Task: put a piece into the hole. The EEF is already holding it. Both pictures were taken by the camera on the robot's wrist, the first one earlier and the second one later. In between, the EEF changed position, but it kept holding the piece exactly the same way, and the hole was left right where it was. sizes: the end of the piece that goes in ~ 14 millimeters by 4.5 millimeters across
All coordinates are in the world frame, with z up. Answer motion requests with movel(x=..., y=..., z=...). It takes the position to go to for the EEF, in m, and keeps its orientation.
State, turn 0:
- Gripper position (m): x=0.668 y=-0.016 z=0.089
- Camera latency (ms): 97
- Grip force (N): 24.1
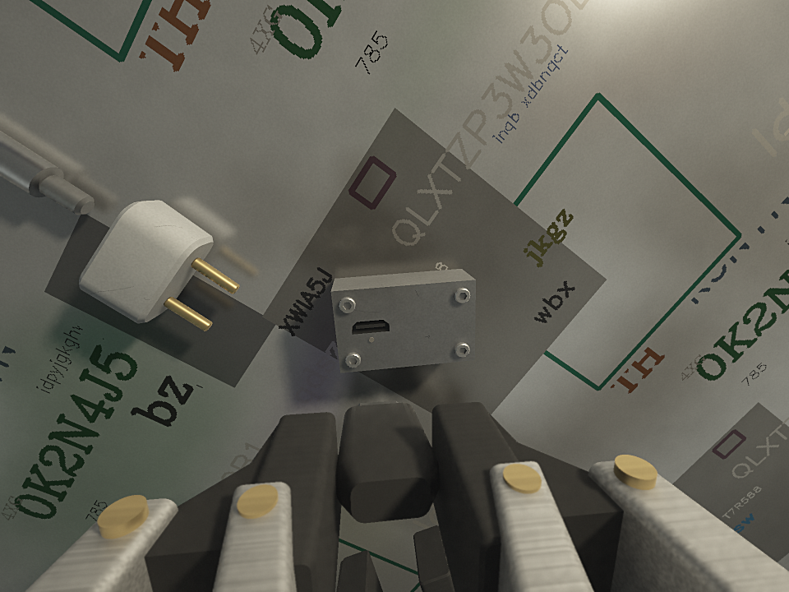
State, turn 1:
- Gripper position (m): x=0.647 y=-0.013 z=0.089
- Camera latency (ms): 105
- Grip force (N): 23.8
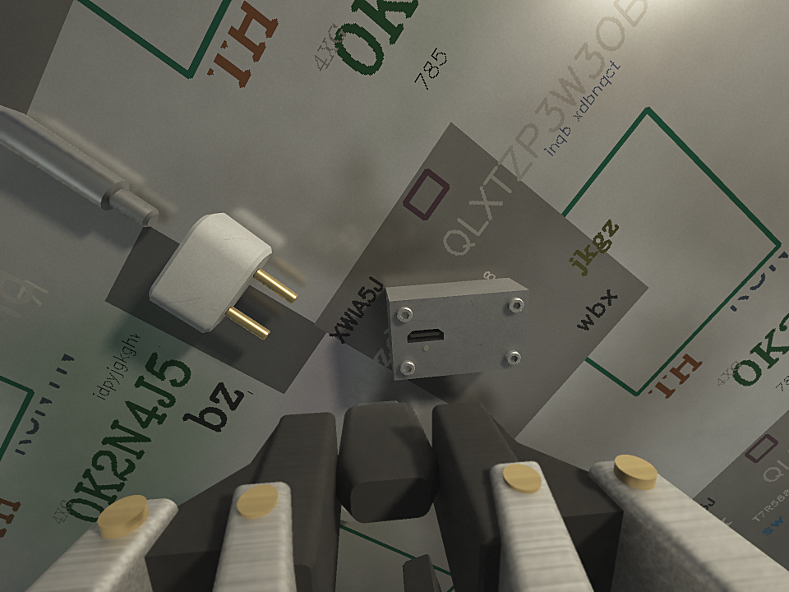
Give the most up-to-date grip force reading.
23.8 N
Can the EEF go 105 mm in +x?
movel(x=0.752, y=-0.013, z=0.089)
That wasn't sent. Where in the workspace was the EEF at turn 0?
x=0.668 y=-0.016 z=0.089
